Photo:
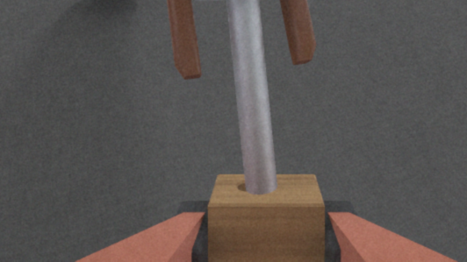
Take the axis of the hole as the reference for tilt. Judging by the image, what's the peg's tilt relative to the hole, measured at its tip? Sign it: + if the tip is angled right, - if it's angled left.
5.6°
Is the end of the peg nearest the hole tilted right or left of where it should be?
right
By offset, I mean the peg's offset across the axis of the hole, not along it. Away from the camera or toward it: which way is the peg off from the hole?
toward
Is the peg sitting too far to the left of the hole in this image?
No
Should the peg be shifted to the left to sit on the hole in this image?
Yes
